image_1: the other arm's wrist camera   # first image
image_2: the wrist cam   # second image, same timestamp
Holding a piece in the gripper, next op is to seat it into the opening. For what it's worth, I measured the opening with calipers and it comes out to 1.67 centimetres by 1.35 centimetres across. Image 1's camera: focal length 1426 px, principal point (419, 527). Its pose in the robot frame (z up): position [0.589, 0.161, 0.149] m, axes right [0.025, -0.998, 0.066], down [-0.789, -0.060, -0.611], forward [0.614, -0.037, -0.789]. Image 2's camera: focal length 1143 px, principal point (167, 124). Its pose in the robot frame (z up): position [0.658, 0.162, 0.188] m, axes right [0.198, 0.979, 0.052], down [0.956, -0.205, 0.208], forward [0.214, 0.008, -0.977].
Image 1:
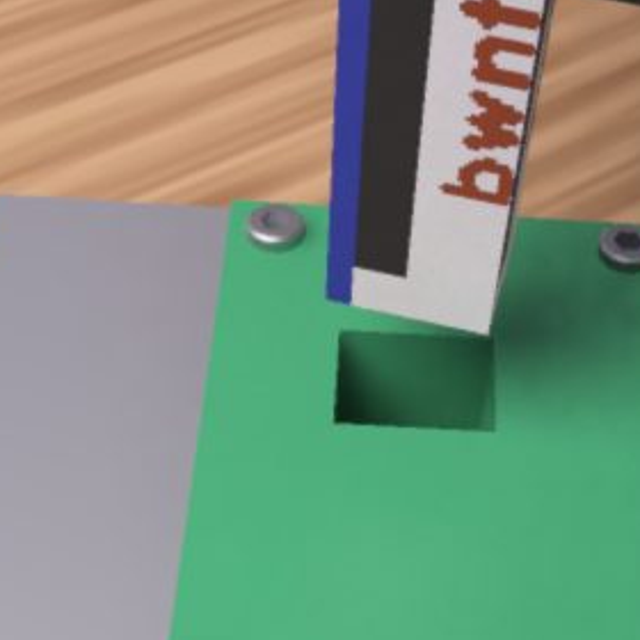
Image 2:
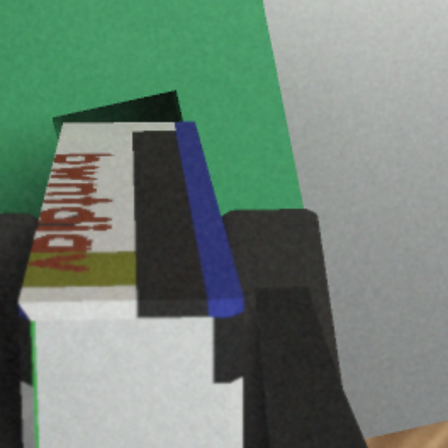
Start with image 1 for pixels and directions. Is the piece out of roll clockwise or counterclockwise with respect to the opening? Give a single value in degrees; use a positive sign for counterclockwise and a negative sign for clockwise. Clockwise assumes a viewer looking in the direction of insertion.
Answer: -12
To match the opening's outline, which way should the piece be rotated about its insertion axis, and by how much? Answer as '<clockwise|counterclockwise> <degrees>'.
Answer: counterclockwise 12
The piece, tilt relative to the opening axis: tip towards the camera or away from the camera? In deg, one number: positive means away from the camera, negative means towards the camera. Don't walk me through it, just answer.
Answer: 0
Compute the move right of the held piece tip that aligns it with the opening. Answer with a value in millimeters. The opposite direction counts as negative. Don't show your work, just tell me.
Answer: 0.5
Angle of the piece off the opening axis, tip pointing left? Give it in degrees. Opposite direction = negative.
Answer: 1
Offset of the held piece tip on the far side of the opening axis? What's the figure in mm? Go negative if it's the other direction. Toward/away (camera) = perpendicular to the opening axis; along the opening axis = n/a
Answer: -1.2
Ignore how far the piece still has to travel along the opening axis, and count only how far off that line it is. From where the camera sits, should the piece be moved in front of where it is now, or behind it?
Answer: behind
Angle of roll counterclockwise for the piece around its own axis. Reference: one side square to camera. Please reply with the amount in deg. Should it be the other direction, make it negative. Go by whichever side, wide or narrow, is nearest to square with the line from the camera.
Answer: -8
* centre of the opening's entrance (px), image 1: (415, 379)
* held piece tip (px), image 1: (419, 281)
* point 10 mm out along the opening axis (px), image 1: (422, 309)
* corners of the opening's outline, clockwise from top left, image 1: (339, 329), (493, 338), (496, 432), (333, 423)
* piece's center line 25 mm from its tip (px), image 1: (445, 53)
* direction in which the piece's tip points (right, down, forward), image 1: [-0.08, 0.62, 0.78]
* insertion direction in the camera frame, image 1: [-0.07, 0.61, 0.79]
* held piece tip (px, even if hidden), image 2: (129, 171)
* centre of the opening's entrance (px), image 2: (125, 152)
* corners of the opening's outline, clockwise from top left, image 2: (52, 117), (176, 90), (197, 187), (75, 214)
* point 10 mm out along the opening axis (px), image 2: (126, 171)
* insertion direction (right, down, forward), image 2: [-0.05, -0.21, 0.98]
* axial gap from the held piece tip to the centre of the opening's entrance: 14.8 mm
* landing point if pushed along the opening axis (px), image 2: (127, 143)
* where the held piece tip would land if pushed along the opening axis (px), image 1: (410, 387)
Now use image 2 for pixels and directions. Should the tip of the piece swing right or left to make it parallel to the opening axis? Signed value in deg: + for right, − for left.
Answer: -1
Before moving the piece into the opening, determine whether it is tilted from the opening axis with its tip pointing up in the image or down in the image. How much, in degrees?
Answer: up, 1°
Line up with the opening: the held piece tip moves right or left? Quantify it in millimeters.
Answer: left, 0.3 mm
